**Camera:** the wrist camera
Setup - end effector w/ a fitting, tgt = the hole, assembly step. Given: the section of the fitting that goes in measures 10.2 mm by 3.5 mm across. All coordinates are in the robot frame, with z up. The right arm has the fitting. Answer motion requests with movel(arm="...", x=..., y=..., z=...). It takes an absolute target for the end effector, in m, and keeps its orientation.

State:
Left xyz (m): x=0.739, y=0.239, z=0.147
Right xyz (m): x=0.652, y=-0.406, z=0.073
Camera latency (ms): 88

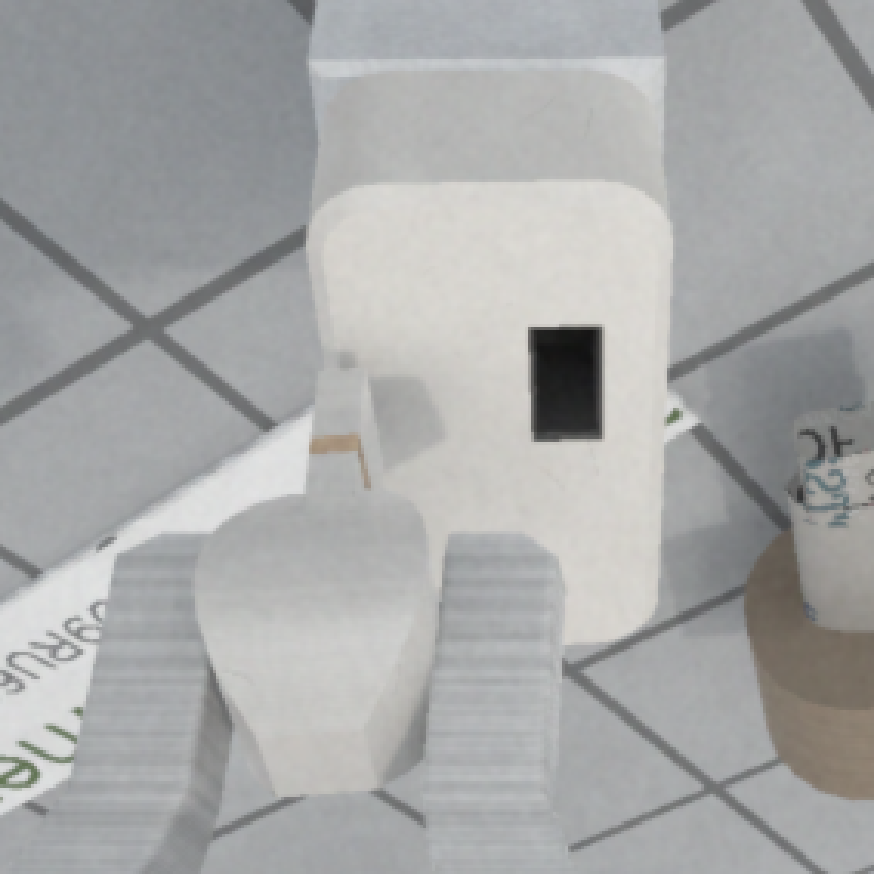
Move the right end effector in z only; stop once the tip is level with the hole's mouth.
movel(arm="right", x=0.652, y=-0.406, z=0.071)
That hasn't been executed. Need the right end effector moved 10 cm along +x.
movel(arm="right", x=0.752, y=-0.406, z=0.073)
